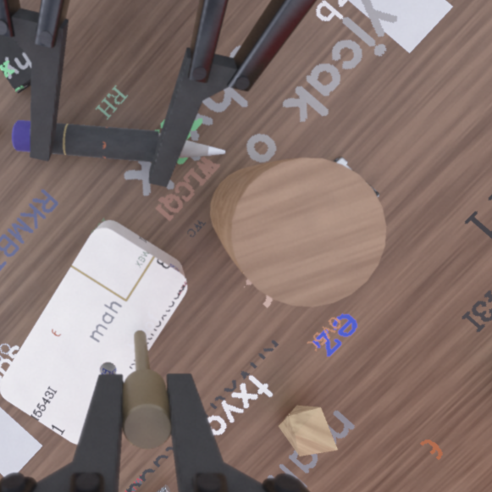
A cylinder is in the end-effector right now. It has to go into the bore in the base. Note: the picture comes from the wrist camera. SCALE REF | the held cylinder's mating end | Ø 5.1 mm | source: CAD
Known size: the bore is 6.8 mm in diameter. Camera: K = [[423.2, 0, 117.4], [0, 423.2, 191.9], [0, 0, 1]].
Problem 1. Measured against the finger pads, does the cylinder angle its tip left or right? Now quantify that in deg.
left, 2°
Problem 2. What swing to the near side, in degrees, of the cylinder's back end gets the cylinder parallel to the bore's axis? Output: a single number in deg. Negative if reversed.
4
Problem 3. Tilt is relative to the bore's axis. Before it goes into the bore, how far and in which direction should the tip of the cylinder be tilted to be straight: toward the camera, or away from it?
4° away from the camera
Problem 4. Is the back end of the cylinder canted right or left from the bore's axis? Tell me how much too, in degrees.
right, 4°
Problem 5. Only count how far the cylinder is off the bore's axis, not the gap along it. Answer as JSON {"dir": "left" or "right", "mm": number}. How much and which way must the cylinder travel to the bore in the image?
{"dir": "left", "mm": 10.6}
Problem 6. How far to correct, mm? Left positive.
10.6 mm
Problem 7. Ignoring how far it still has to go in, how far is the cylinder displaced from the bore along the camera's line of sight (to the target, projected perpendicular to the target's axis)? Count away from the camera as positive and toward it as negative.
-16.5 mm
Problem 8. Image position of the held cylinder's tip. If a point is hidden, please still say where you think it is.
(139, 335)
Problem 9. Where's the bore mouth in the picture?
(108, 370)
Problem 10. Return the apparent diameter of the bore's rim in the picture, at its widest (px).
17 px
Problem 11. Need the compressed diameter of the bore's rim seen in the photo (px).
16 px
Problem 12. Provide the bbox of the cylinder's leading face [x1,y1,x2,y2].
[133, 329, 146, 341]
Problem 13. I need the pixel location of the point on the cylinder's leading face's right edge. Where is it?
(146, 336)
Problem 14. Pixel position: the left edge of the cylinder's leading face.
(133, 334)
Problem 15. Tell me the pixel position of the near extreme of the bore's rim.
(109, 362)
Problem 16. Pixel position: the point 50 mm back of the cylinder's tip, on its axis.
(146, 420)
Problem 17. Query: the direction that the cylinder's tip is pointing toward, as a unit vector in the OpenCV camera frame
[0.01, -0.14, 0.99]
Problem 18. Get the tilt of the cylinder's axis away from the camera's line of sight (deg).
27°
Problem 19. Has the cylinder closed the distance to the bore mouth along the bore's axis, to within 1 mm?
yes
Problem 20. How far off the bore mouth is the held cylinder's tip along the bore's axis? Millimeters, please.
0.4 mm
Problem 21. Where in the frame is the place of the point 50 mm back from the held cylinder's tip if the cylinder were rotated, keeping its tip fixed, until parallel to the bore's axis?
(135, 406)
